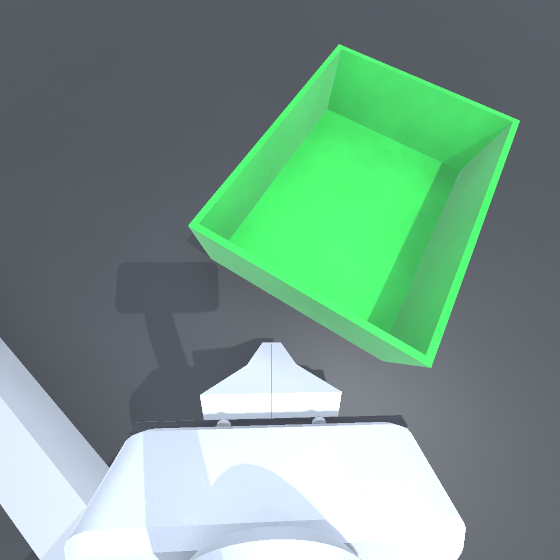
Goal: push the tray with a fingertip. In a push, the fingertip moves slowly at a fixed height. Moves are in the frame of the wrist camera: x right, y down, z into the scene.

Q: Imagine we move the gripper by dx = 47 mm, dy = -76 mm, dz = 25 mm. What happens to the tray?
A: It slides along with almost no turn.
